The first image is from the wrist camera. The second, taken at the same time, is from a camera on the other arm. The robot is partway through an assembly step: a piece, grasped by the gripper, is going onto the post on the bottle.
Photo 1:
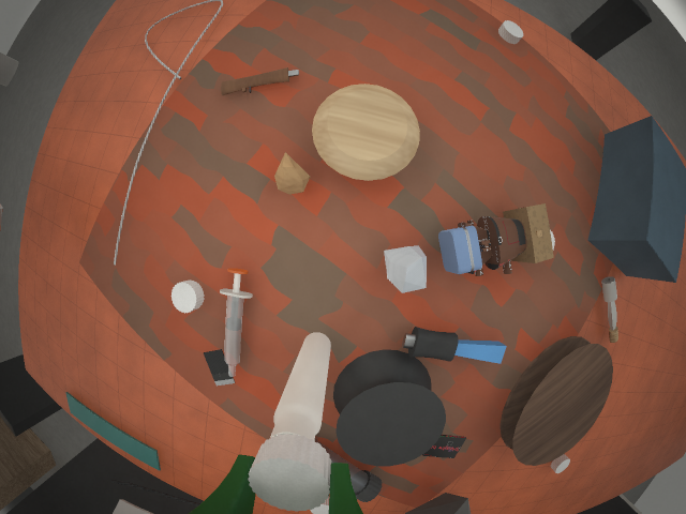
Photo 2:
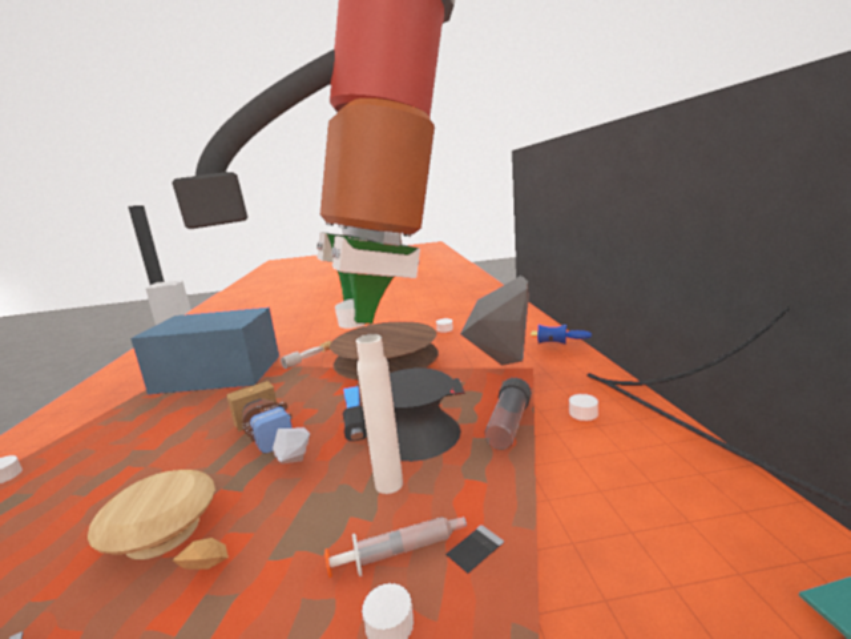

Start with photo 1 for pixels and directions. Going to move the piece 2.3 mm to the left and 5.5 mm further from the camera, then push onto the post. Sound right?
Not yet. Swing the piece's back end 4.1° further from the camera, pivoting on its leading end. Then make that move, and guide it straight on.
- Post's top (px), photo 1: x=290, y=449
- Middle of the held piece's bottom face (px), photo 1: x=294, y=461
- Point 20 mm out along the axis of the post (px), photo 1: x=279, y=491
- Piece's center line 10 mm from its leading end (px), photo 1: x=289, y=483
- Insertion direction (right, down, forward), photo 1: [0.00, -0.04, 1.00]
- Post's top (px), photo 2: x=368, y=338
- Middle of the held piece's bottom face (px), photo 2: x=357, y=321
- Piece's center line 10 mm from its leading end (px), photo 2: x=353, y=305
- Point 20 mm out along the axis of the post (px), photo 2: x=364, y=307
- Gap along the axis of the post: 11.2 mm
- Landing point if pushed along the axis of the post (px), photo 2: x=359, y=338
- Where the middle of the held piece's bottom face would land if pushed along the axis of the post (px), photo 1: x=299, y=439
